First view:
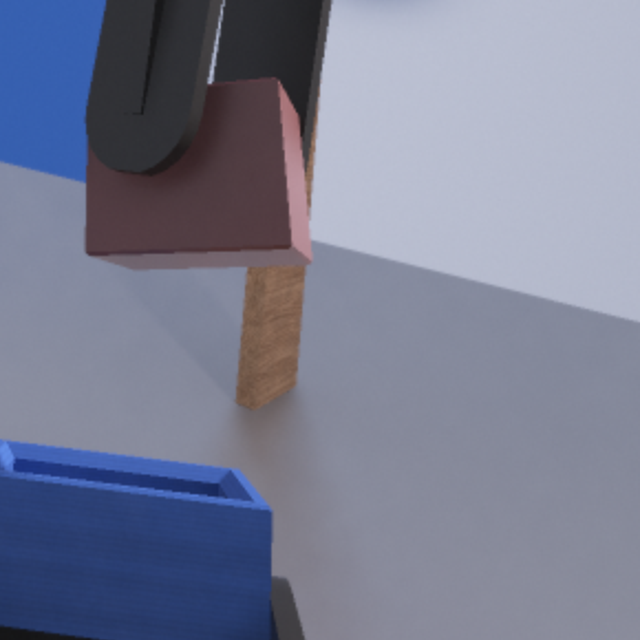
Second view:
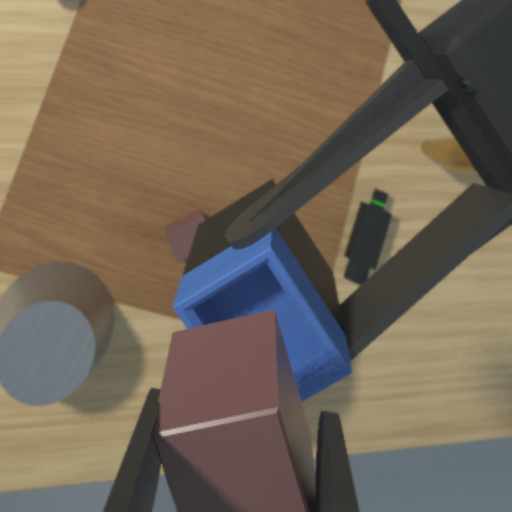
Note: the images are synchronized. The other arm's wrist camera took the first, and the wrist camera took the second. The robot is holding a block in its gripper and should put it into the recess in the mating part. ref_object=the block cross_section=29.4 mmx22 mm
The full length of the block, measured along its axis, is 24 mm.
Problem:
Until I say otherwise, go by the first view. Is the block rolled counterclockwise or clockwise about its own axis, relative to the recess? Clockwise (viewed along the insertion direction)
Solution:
clockwise

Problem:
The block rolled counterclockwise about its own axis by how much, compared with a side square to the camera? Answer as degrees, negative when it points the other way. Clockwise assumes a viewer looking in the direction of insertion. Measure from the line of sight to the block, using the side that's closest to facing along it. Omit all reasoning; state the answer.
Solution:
-13.3

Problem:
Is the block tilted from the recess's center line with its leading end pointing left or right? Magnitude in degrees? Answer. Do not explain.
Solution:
right, 5.8°

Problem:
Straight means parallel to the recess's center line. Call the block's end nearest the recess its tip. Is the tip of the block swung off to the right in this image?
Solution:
Yes.

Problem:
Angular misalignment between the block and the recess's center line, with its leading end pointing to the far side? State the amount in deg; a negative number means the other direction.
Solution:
-1.4

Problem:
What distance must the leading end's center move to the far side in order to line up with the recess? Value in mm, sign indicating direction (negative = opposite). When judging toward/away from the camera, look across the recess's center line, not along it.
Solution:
2.3

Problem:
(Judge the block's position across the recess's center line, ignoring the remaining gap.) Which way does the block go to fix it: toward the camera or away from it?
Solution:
Away from the camera, 2.3 mm.

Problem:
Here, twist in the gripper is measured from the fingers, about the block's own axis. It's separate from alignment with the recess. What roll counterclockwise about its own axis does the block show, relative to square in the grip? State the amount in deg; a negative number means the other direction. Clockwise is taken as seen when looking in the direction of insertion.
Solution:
19.4
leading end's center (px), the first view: (203, 260)
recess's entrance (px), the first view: (116, 468)
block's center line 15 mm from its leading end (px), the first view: (199, 159)
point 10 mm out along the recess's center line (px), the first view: (123, 388)
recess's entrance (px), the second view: (261, 340)
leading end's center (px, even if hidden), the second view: (242, 381)
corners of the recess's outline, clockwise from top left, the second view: (191, 312), (266, 267), (332, 368), (256, 413)
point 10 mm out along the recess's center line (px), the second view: (260, 367)
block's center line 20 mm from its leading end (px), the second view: (238, 476)
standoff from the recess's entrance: 28.2 mm
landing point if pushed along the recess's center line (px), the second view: (248, 302)
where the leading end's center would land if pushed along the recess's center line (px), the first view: (190, 480)

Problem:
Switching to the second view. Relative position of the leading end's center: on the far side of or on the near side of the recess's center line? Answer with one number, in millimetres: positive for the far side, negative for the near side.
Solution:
-9.8

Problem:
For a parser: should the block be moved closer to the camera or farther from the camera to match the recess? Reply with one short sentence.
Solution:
It should be moved farther from the camera.
